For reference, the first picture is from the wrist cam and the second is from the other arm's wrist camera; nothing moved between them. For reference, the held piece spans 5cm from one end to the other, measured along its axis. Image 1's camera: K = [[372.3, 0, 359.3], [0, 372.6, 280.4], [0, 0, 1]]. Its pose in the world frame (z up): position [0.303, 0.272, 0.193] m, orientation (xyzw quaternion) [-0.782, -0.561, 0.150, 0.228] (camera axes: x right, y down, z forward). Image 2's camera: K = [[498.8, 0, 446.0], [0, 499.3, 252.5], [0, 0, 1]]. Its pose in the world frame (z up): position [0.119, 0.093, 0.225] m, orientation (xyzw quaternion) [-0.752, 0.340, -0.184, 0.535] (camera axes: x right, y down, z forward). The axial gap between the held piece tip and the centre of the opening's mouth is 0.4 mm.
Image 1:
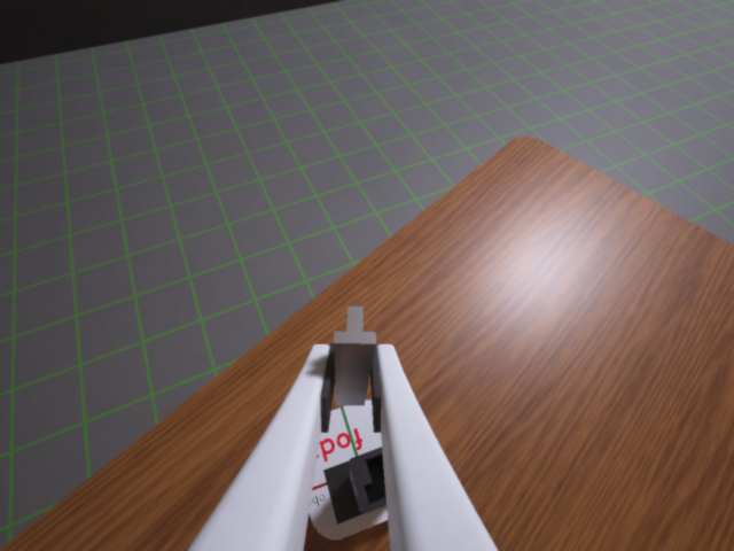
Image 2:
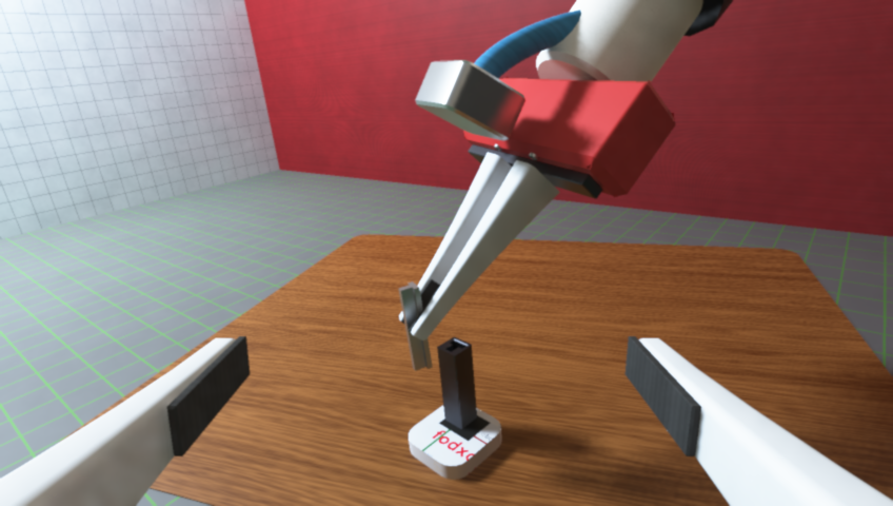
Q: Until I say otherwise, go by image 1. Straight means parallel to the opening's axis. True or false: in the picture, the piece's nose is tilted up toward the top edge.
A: False

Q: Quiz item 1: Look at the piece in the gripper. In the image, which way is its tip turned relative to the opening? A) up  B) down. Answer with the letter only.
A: B

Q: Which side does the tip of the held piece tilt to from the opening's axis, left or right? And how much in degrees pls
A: Left, 1°

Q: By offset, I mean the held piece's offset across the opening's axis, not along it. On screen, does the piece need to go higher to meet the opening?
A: No

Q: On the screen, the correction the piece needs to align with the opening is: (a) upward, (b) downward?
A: (b) downward

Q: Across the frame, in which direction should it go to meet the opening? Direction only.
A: right

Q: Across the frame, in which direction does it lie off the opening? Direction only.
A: left

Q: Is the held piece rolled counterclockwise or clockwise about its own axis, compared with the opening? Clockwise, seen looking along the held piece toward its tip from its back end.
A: Clockwise
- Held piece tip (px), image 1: (350, 391)
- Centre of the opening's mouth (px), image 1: (379, 476)
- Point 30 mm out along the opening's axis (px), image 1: (387, 466)
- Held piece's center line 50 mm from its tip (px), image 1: (355, 324)
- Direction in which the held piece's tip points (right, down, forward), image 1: [-0.04, 0.56, 0.83]
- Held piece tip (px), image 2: (421, 366)
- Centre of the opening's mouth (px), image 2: (454, 346)
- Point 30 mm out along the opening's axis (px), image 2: (450, 301)
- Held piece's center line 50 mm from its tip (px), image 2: (407, 287)
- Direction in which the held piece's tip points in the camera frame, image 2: [0.13, 0.93, 0.36]
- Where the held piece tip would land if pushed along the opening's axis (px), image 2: (421, 367)
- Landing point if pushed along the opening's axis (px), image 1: (350, 392)
